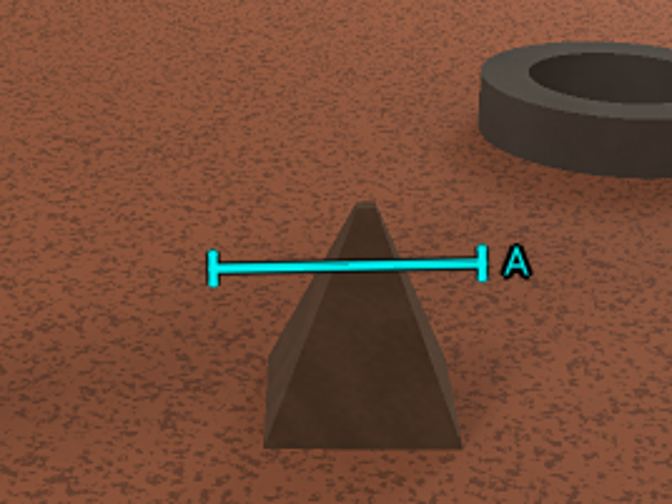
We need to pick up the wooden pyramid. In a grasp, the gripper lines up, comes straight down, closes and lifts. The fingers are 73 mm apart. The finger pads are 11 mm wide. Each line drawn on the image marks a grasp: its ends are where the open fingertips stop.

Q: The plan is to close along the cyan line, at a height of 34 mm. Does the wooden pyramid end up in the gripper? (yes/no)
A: yes
